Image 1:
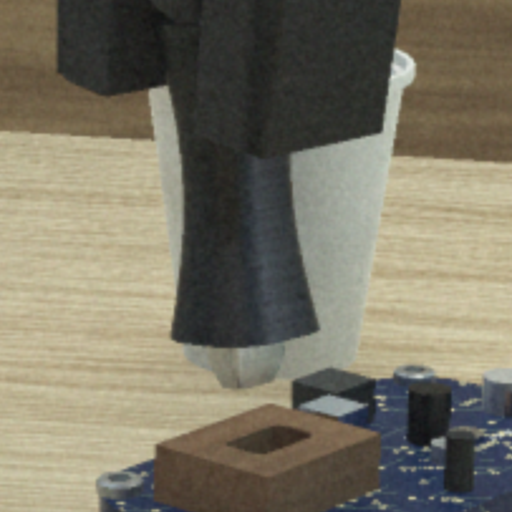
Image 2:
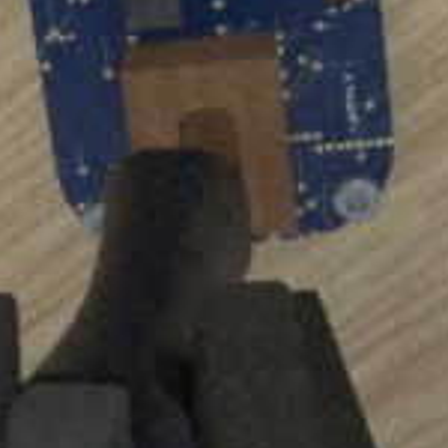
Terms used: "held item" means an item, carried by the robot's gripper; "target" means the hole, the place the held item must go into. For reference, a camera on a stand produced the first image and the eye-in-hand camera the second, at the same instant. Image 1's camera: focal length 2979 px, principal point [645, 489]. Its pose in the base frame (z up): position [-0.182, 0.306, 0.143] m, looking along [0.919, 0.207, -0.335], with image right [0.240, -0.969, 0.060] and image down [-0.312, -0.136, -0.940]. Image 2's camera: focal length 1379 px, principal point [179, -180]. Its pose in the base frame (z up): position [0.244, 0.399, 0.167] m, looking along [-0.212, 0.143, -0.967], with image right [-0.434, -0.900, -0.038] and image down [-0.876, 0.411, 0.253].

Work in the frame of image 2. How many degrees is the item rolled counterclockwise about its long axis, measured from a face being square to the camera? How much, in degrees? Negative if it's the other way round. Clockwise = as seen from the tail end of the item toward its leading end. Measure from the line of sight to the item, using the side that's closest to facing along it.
+20

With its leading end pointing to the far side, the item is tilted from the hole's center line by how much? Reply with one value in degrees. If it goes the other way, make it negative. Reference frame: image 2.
+1

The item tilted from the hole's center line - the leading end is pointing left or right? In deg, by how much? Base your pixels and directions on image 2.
right, 7 deg

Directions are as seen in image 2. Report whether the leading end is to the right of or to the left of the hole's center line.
left

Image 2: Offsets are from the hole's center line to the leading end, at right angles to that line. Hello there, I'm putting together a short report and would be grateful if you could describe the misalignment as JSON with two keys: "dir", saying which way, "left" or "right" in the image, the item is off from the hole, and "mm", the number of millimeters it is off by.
{"dir": "left", "mm": 3}

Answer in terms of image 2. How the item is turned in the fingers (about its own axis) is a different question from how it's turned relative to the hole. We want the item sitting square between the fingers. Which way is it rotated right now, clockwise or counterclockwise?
Right now it's rotated counterclockwise, by 4°.

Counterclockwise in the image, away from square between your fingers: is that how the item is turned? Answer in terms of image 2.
Yes

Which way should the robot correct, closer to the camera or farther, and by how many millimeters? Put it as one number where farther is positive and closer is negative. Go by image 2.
-2 mm

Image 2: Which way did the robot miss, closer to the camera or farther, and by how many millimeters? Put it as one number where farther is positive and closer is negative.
+2 mm
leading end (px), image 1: [248, 384]
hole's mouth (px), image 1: [269, 438]
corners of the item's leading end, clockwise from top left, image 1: [220, 387], [254, 378], [275, 381], [241, 390]
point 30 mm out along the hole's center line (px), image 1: [273, 218]
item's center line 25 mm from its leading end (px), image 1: [237, 195]
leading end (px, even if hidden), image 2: [187, 194]
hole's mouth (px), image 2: [210, 153]
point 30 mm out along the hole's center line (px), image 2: [205, 297]
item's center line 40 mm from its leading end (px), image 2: [118, 411]
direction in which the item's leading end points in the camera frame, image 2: [0.16, -0.23, 0.96]
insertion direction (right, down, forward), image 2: [0.04, -0.25, 0.97]
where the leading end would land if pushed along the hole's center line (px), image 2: [189, 163]
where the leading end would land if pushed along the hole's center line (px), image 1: [247, 436]

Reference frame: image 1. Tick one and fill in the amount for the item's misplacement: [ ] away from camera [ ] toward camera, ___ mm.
Away from camera, 1 mm

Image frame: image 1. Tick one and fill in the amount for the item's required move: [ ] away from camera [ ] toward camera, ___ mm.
Toward camera, 1 mm
